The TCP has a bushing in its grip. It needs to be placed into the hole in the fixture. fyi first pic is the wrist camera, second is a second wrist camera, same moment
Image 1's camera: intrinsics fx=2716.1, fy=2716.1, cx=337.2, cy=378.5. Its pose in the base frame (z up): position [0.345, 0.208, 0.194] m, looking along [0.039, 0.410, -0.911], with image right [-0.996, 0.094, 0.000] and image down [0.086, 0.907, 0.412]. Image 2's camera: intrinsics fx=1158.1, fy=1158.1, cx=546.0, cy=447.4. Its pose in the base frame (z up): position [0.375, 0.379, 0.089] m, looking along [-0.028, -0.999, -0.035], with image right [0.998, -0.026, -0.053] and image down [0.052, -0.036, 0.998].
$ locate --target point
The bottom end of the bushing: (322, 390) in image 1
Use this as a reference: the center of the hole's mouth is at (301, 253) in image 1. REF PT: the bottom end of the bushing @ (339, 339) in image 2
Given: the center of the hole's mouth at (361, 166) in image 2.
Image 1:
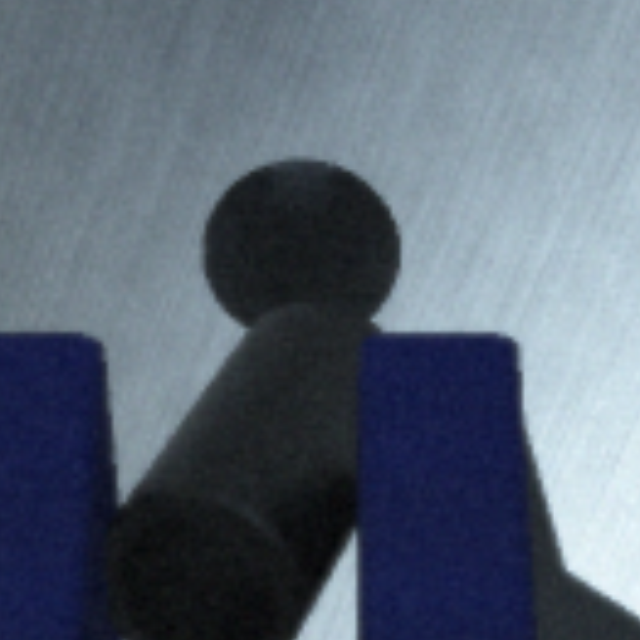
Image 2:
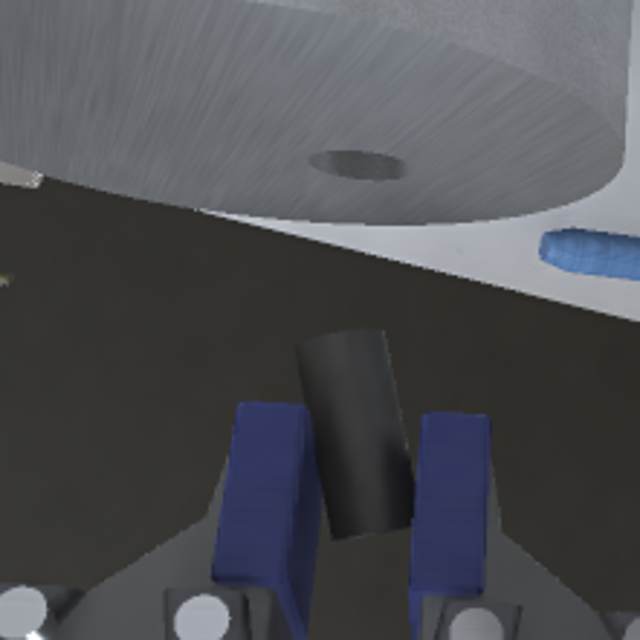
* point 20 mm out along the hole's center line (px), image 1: (296, 408)
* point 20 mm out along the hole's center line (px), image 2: (350, 361)
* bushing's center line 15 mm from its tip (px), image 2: (368, 484)
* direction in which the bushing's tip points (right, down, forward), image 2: [-0.20, -0.98, 0.03]
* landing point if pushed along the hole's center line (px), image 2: (349, 165)
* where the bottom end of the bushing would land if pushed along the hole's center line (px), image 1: (324, 253)
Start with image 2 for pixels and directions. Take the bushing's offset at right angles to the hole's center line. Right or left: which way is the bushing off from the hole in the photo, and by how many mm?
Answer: Left, 1.2 mm
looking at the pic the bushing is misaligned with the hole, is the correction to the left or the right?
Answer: to the right
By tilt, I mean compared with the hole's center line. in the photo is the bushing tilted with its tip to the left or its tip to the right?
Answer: left
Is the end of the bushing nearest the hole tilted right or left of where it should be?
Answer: left
